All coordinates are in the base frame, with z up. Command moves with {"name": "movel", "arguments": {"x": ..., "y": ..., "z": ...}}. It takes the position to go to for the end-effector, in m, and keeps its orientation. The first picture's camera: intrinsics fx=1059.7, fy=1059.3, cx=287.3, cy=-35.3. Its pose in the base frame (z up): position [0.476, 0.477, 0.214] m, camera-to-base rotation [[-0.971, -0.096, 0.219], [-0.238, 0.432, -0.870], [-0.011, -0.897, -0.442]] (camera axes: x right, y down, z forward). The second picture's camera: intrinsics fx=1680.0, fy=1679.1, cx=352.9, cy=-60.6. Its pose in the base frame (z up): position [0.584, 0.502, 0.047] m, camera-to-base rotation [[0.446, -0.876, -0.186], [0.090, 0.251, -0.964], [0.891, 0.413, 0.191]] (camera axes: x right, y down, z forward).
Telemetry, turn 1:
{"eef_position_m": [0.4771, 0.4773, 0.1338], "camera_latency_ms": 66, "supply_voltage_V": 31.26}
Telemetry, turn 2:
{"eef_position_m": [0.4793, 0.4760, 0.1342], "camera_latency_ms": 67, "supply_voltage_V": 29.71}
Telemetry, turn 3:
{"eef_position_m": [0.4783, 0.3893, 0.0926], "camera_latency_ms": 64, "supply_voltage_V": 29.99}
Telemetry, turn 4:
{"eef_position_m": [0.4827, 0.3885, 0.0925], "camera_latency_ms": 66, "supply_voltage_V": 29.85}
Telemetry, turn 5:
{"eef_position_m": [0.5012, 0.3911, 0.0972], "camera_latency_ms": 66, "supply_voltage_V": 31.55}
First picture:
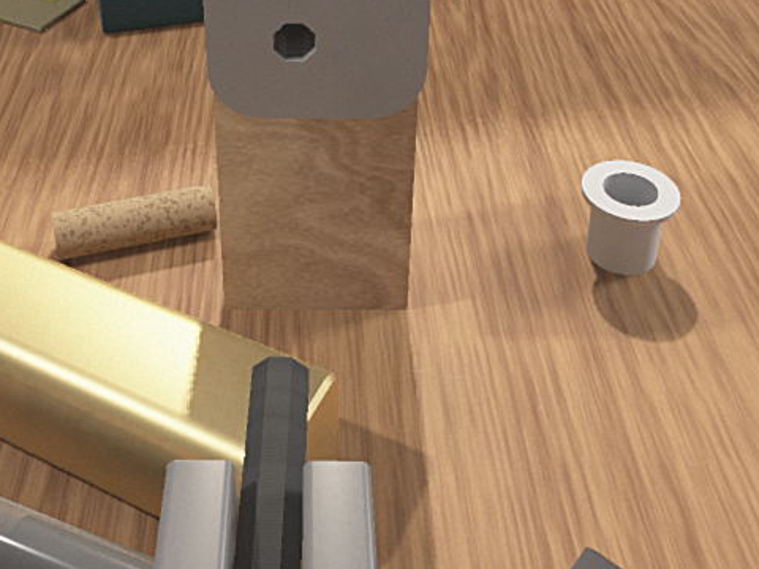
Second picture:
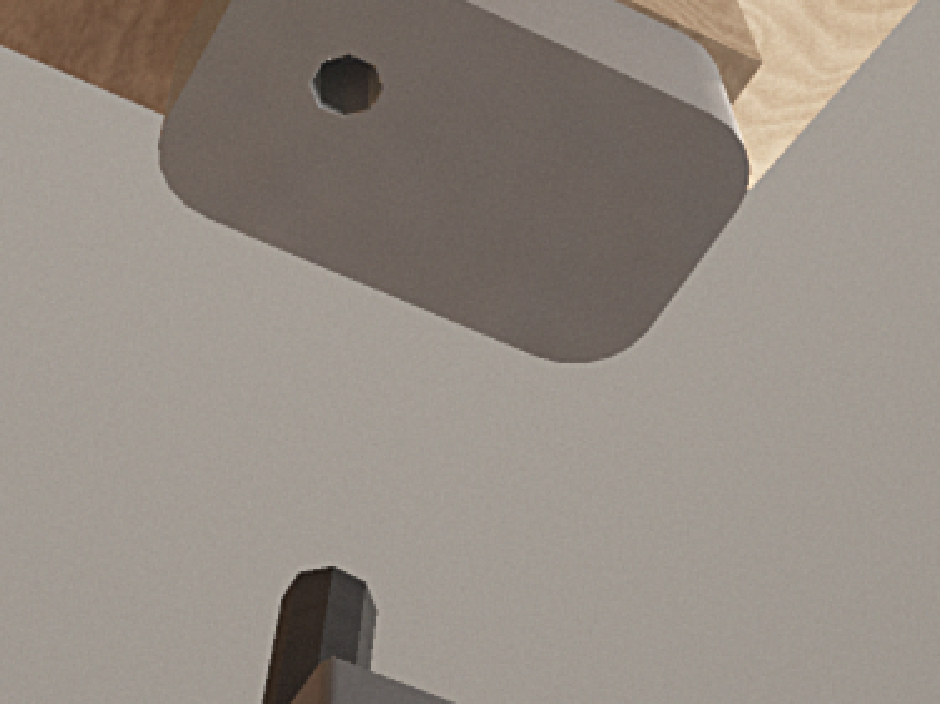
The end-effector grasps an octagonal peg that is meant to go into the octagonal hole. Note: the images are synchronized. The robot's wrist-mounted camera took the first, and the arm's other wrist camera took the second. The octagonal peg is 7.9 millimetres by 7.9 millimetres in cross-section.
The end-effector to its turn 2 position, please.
{"name": "movel", "arguments": {"x": 0.4793, "y": 0.4760, "z": 0.1342}}
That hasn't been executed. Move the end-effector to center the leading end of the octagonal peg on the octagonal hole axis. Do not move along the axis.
{"name": "movel", "arguments": {"x": 0.5000, "y": 0.3908, "z": 0.0978}}
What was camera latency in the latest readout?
66 ms
